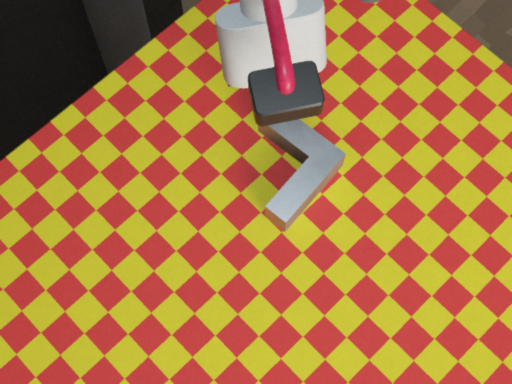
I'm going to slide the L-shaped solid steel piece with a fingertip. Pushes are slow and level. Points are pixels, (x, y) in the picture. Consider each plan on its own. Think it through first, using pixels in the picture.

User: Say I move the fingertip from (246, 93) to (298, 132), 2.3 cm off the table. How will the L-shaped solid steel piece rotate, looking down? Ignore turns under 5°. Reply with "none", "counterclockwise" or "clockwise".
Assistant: Center of mass: (299, 164)
Looking along the push, its line passes 2.3 cm left of the center of mass.
Pushing on the left turns it clockwise.
Answer: clockwise

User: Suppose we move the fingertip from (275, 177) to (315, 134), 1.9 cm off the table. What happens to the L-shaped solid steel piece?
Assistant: Center of mass: (299, 164)
Looking along the push, its line passes 0.7 cm left of the center of mass.
Pushing on the left turns it clockwise.
Answer: It slides, and turns clockwise by about 25° (seen from above).

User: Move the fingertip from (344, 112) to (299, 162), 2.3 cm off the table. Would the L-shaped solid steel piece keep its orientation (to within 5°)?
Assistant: Center of mass: (299, 164)
Looking along the push, its line passes 0.1 cm left of the center of mass.
That leaves almost no lever to turn it.
Answer: Yes
